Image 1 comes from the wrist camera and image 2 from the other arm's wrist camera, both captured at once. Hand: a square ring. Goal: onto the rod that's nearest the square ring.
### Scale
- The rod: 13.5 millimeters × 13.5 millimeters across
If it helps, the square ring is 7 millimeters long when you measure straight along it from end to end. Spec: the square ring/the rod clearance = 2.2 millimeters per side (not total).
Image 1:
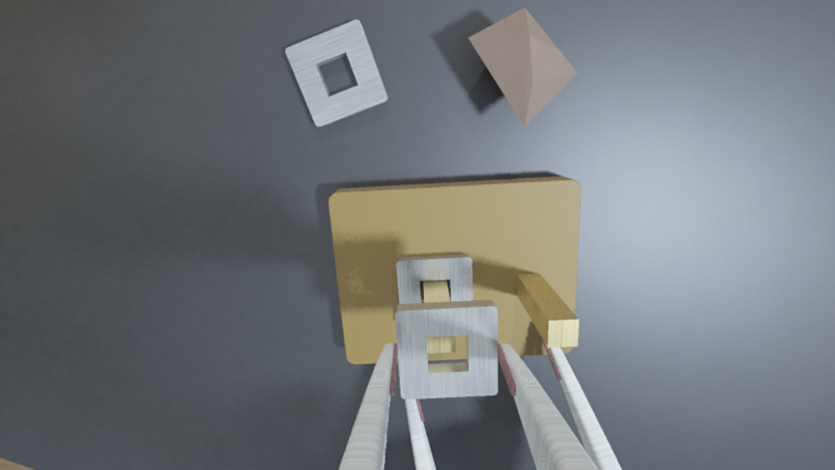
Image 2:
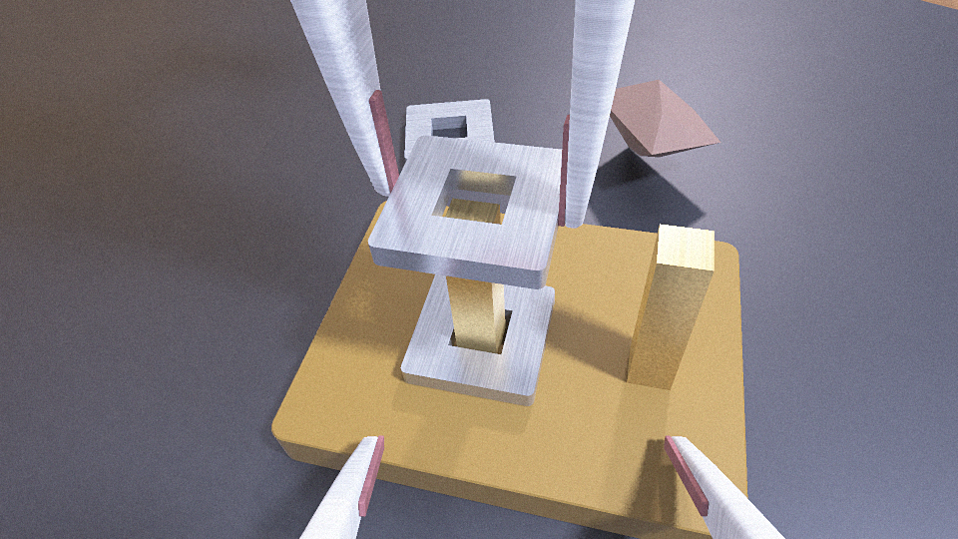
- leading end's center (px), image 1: [446, 345]
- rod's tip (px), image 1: [440, 339]
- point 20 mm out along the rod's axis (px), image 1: [443, 365]
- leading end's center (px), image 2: [476, 215]
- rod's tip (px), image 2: [469, 218]
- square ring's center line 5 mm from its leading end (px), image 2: [475, 201]
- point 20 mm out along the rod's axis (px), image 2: [463, 160]
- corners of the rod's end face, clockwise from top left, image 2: [452, 198], [499, 204], [488, 239], [438, 232]
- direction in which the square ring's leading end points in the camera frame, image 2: [0.06, 0.65, 0.76]
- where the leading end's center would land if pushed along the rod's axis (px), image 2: [477, 223]
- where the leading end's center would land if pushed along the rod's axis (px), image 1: [446, 342]
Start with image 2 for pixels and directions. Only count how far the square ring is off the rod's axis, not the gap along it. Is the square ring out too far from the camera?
No
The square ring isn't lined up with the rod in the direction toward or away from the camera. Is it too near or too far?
Too near
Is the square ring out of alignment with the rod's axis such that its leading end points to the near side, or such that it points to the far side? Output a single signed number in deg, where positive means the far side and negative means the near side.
0
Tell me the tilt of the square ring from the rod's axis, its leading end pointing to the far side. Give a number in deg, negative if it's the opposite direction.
0
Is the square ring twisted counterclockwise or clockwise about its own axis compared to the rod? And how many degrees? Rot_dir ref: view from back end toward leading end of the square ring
0 degrees
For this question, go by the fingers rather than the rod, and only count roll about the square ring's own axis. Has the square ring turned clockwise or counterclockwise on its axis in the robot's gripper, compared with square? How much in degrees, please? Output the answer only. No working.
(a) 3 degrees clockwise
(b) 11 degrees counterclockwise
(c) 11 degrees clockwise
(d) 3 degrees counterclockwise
d
